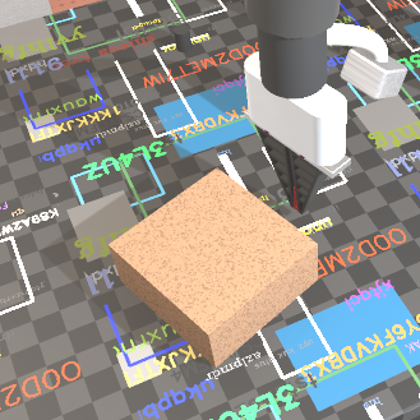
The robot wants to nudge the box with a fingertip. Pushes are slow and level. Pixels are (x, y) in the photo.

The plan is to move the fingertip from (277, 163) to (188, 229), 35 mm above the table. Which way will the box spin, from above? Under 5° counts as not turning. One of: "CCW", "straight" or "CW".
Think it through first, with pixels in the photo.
In the photo, it goes mostly left.
The center of mass is at (216, 262). Projected to the push's height, it's at (214, 251).
The push's line passes above the center of mass.
Pushing left, above the center of mass, turns it counterclockwise.
Answer: CCW
